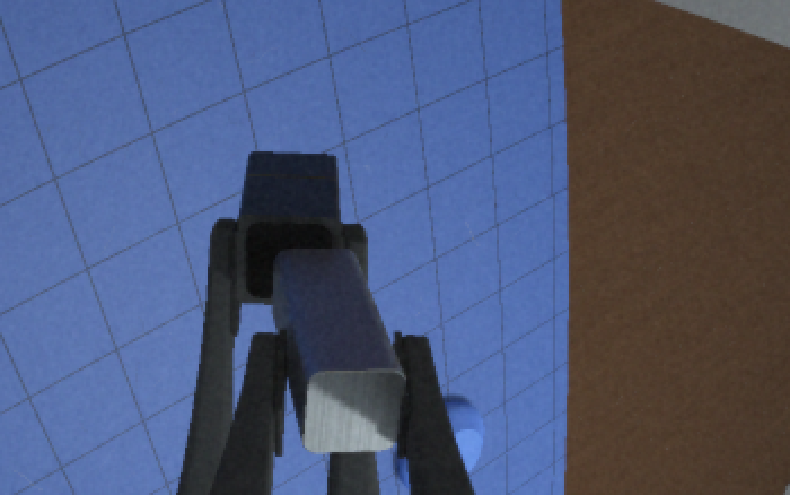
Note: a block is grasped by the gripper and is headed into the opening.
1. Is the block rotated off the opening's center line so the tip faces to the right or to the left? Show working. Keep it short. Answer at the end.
Tip at (313, 285)
30 mm back along its center line: (343, 380)
If it were straight, that would be at (313, 380)
The difference has a component of 30.5 px to the right
At about 6.6 px/mm, that's 30.5 / 6.6 = 4.6 mm
Its rear end leans asin(4.6 / 30) = 9° that way, so its tip points to the left
Answer: left

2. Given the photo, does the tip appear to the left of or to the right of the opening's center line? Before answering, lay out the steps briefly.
Tip at (313, 285), opening at (287, 261)
Gap along the axis ≈ 3.5 mm
Pushed straight in, it lands at (313, 275)
Its miss has a component of 26.4 px to the right
Scale that way ≈ 5.6 px/mm
Offset = 26.4 / 5.6 = 4.7 mm
Answer: right

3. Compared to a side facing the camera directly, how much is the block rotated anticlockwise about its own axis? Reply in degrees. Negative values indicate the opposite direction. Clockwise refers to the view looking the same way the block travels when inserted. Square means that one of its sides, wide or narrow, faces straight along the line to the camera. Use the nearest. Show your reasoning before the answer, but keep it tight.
Across its tip, its midline runs from (272, 285) to (354, 284)
Square to the camera, that would run from (274, 297) to (353, 272)
So it's rolled about 19° clockwise
Answer: -19

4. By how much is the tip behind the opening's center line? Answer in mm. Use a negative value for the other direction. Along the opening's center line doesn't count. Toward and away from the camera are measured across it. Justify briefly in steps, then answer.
Tip at (313, 285), opening at (287, 261)
Gap along the axis ≈ 3.5 mm
Pushed straight in, it lands at (313, 275)
Its miss has a component of 13.3 px away from the viewer
Scale that way ≈ 4.94 px/mm
Offset = 13.3 / 4.94 = 2.7 mm
Answer: +2.7
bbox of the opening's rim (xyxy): [244, 221, 333, 300]
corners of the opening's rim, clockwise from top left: (245, 221), (333, 224), (328, 300), (244, 297)
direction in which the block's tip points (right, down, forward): [-0.12, -0.60, 0.79]
